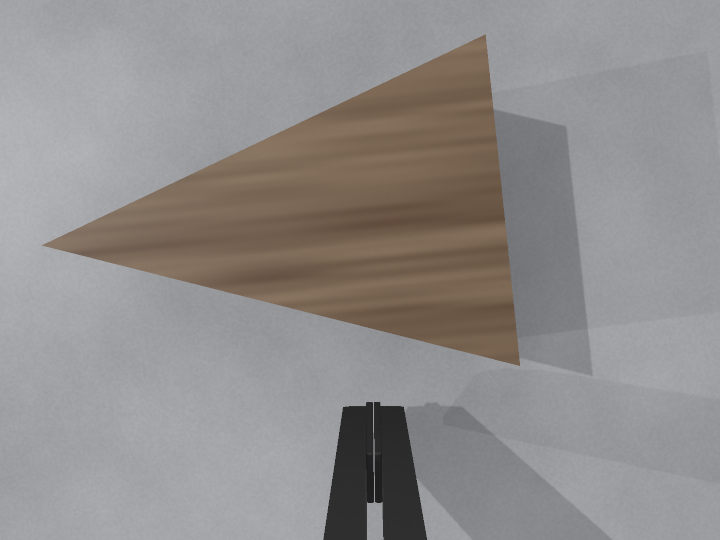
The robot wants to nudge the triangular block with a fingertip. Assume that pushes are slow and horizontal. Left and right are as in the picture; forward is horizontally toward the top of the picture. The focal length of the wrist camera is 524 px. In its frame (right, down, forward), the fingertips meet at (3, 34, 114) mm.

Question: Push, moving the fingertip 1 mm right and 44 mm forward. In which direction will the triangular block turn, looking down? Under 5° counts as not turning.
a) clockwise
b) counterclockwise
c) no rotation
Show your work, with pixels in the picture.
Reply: The push goes from (373, 425) to (377, 225).
In the picture, it goes mostly up.
The center of mass is at (350, 224).
The push's line passes right of the center of mass.
Pushing up, right of the center of mass, turns it counterclockwise.
Answer: b

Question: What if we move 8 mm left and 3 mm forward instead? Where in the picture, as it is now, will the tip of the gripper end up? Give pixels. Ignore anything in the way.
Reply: (336, 412)

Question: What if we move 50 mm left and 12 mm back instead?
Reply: (146, 481)

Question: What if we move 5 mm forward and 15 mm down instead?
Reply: (373, 389)
